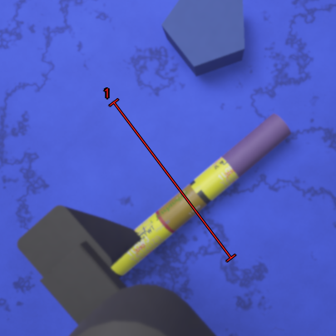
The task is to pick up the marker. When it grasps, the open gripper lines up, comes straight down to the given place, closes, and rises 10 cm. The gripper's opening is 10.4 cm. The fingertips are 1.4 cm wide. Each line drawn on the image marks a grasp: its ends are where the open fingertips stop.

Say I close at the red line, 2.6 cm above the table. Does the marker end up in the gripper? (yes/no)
no
